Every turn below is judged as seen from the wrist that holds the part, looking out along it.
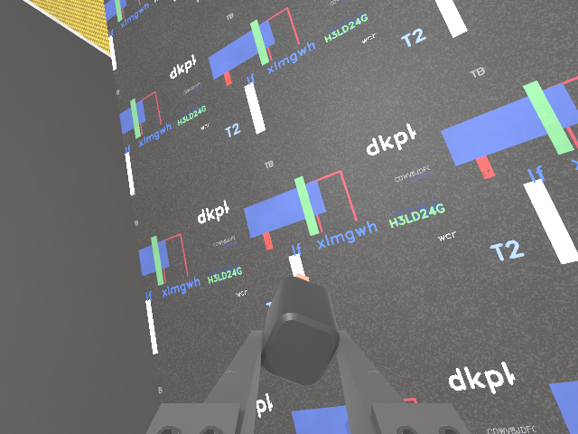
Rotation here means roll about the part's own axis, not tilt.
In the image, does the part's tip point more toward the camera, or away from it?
away

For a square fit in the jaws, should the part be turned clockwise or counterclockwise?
counterclockwise

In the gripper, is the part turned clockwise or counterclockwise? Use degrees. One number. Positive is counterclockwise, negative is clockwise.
-23
